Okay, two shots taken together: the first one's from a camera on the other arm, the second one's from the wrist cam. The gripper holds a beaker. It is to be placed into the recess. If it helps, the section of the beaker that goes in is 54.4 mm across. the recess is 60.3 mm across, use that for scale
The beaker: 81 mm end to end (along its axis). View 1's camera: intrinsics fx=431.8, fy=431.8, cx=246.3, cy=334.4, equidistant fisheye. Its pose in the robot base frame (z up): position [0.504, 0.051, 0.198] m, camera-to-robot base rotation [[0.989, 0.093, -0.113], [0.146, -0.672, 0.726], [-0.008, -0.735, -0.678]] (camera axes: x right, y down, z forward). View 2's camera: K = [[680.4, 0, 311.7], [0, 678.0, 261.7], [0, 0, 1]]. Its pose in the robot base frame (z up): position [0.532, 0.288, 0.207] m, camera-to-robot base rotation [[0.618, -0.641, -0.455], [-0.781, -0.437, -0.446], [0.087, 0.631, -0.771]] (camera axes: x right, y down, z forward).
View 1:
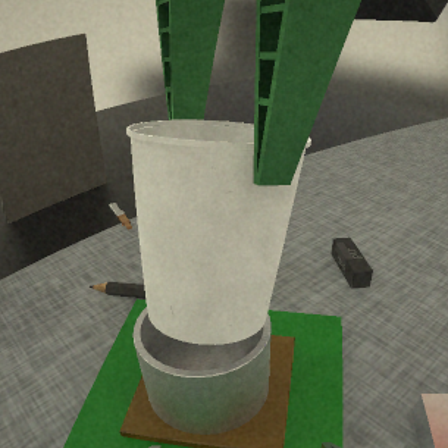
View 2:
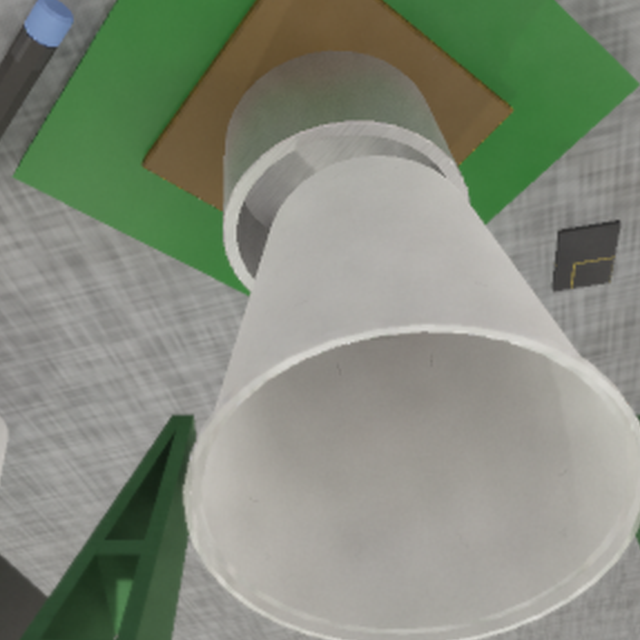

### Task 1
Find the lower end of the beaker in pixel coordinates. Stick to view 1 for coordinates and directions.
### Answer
[207, 310]
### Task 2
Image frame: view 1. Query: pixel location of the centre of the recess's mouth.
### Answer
[201, 324]
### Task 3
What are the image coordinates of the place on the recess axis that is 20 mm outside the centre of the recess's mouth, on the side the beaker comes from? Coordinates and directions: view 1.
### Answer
[198, 291]
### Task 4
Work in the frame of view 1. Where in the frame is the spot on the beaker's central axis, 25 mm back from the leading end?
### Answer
[209, 260]
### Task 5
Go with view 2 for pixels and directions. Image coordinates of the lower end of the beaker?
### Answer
[373, 255]
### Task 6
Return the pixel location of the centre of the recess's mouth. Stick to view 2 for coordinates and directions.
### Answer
[347, 233]
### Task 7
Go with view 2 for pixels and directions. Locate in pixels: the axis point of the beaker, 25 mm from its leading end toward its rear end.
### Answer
[381, 309]
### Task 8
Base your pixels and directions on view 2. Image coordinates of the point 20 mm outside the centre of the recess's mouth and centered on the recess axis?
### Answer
[358, 281]
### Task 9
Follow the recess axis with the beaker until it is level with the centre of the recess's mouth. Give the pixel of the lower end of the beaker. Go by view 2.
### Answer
[366, 228]
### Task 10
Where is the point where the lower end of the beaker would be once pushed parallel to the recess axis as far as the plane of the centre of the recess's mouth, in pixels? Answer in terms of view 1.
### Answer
[208, 329]
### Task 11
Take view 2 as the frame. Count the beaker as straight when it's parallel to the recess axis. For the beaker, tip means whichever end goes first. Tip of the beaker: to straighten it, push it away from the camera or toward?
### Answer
Toward
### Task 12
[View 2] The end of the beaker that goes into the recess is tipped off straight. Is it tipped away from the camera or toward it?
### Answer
away
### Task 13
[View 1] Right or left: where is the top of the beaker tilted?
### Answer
right
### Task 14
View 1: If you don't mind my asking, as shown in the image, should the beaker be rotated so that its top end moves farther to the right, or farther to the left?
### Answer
Its top end should move 7.0° farther to the left.
